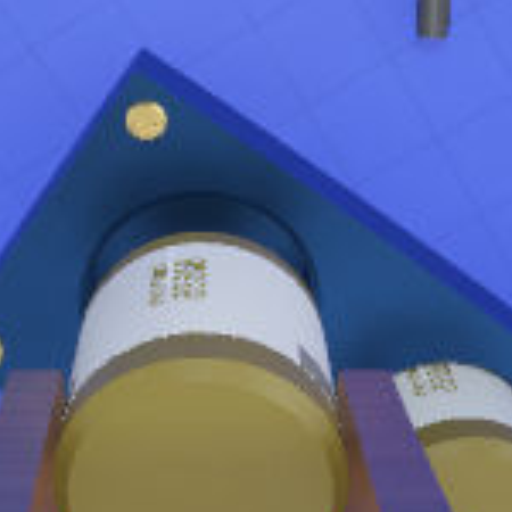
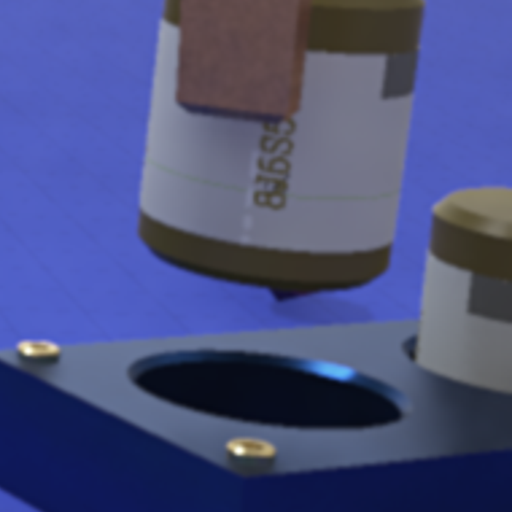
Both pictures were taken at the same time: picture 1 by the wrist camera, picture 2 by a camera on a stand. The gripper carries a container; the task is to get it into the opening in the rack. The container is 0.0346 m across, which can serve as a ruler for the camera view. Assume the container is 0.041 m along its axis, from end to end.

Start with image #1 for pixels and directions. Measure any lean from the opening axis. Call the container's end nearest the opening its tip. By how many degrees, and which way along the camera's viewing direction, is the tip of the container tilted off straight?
2° toward the camera
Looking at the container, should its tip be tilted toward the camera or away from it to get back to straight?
away
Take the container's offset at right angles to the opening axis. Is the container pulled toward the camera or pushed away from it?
pulled
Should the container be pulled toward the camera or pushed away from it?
pushed
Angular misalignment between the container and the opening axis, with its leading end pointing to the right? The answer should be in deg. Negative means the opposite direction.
1
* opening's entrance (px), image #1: (200, 307)
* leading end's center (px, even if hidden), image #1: (202, 337)
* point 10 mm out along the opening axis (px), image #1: (200, 333)
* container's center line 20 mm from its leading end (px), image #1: (201, 406)
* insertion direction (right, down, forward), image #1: [0.01, -0.43, 0.90]
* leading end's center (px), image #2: (260, 261)
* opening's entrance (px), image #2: (268, 387)
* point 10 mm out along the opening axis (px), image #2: (275, 318)
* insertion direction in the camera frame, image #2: [-0.06, 0.99, 0.15]
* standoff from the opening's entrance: 17.6 mm
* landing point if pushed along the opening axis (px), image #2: (247, 383)
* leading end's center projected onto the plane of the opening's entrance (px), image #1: (201, 290)
